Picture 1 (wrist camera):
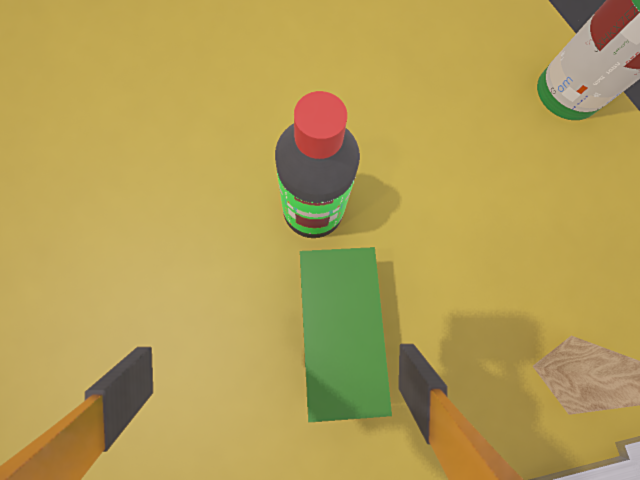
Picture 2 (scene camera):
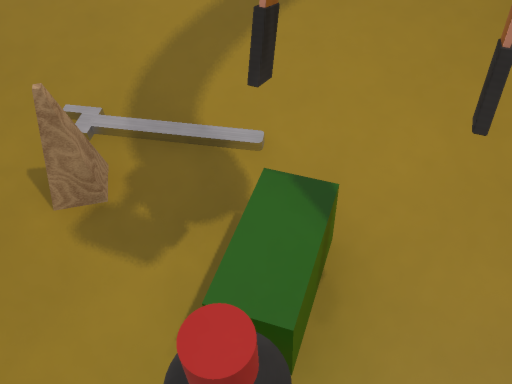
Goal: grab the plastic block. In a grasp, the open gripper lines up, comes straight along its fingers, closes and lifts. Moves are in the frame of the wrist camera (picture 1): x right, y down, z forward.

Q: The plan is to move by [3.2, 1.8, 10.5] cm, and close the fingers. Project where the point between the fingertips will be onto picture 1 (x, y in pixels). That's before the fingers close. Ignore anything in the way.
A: [342, 343]

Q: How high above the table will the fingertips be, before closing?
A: 5.9 cm

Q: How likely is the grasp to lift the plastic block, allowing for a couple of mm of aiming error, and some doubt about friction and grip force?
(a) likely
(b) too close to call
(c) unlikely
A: a

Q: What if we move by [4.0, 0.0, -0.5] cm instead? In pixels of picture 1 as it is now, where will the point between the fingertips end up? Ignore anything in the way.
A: [381, 372]

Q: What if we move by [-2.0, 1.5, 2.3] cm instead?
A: [238, 385]

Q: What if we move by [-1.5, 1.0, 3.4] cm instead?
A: [254, 365]

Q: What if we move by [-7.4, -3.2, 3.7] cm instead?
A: [135, 278]

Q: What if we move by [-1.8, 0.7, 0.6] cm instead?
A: [235, 380]

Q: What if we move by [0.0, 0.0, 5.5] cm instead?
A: [288, 334]

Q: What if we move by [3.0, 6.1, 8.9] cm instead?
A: [341, 417]
